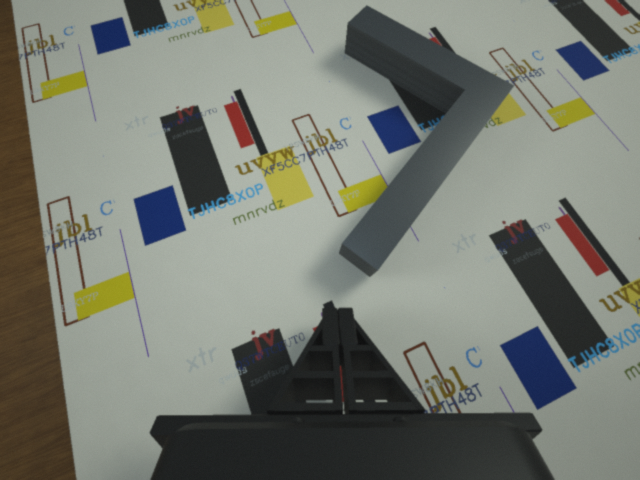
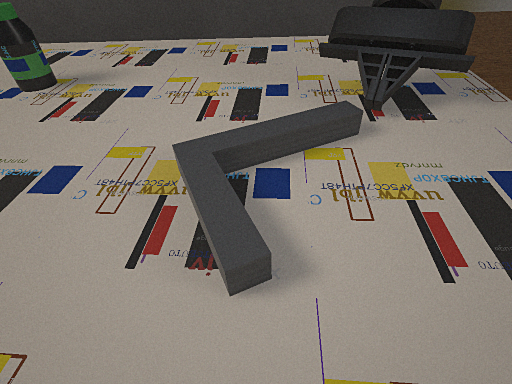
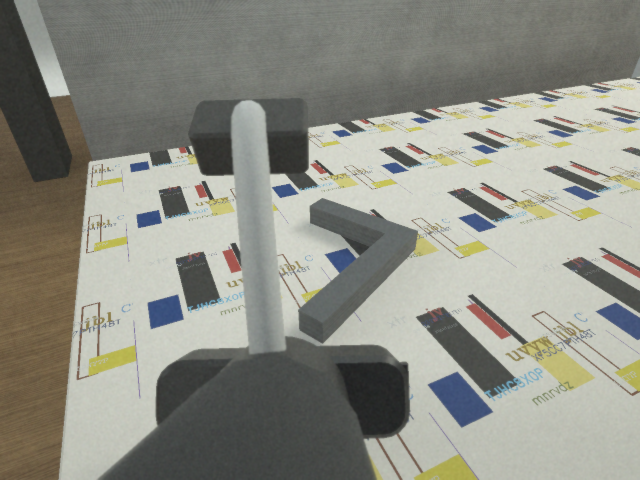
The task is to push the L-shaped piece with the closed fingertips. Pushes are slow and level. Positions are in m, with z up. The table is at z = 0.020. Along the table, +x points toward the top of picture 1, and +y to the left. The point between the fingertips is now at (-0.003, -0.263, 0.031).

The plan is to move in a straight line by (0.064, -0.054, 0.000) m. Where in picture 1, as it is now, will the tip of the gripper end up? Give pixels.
(425, 205)

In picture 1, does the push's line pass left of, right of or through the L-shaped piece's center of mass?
Right of it

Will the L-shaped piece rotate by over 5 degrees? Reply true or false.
true
